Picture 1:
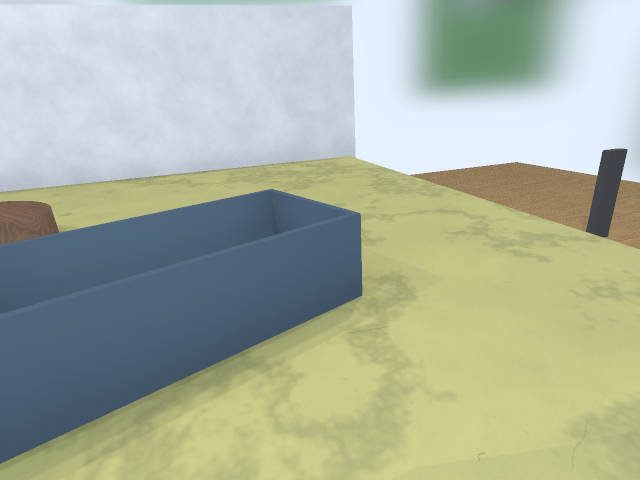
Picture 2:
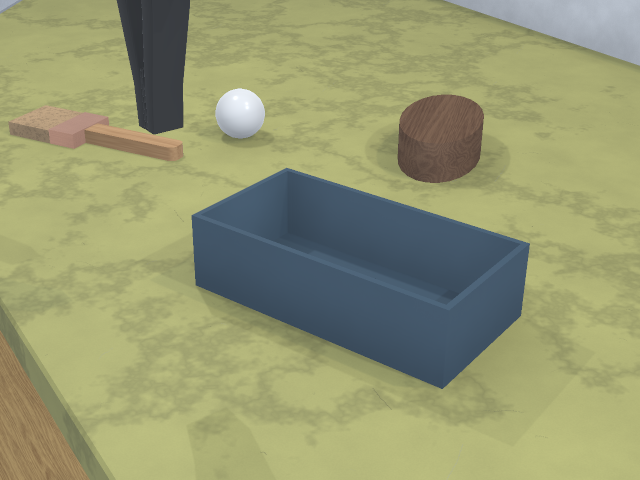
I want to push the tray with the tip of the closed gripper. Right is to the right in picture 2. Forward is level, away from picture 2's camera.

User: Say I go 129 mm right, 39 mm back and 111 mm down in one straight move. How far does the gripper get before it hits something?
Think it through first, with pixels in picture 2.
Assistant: Path of the gripper's tip: [161, 126] to [390, 335]
Height above the table: 120 mm to 9 mm
After 110 mm, a finger hits the tray at [315, 256].
Answer: About 110 mm
